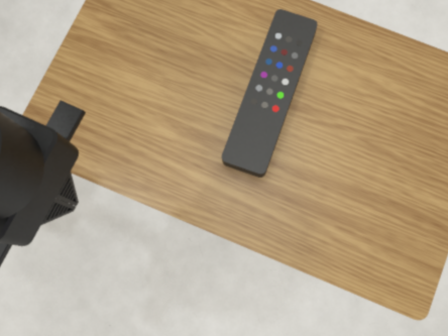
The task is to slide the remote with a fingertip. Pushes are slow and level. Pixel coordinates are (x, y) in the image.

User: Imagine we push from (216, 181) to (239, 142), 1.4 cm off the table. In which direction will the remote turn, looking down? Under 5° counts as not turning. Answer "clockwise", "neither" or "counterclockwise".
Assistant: neither

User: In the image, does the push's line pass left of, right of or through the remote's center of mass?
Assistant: Through it
